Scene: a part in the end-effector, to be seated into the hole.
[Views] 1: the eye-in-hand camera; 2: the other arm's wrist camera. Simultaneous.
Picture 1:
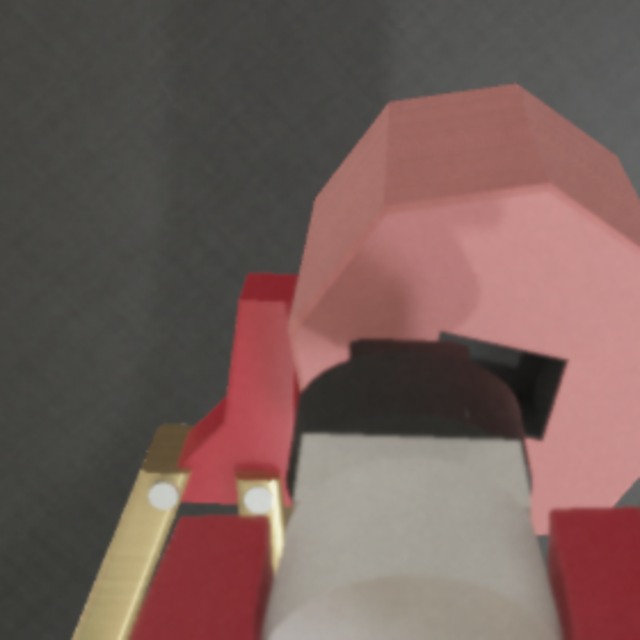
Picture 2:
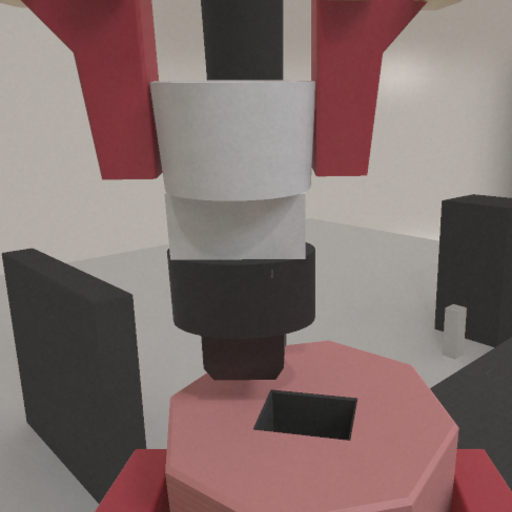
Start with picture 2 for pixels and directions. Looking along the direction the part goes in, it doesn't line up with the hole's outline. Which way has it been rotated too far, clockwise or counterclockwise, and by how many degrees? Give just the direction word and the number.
counterclockwise 11

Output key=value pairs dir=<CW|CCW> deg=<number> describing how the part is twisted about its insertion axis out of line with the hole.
dir=CCW deg=11

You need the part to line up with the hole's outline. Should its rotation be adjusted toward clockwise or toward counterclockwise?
It should be adjusted toward clockwise.

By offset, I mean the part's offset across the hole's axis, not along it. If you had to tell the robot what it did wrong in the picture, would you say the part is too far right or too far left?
I'd say it's too far left.

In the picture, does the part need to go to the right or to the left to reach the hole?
It needs to go to the right.

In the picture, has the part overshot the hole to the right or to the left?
It has overshot to the left.

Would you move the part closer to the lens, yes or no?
Yes

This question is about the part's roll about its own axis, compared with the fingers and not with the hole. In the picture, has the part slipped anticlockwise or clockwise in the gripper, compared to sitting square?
clockwise

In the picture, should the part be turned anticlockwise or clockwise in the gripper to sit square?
anticlockwise

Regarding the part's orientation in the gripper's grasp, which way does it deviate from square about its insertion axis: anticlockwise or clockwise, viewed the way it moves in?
Clockwise
